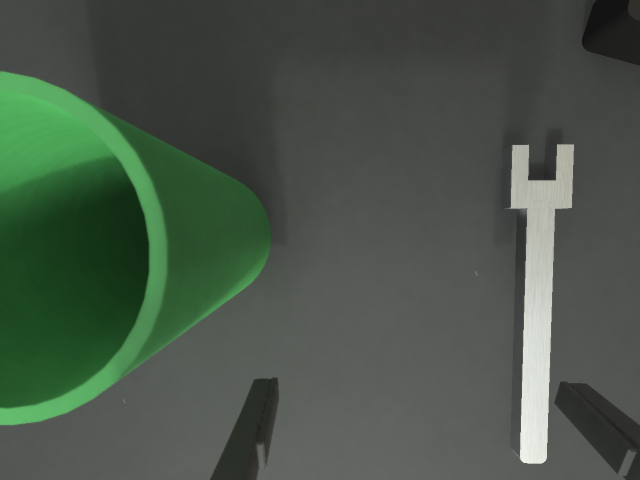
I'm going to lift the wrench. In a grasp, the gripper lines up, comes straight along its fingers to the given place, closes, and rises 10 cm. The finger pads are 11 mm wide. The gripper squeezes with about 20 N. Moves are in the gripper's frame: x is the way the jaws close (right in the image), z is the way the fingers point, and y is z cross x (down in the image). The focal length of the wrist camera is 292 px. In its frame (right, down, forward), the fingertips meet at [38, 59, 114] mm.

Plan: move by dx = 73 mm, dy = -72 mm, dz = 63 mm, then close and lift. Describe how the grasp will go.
It's held firmly, and lifts cleanly.
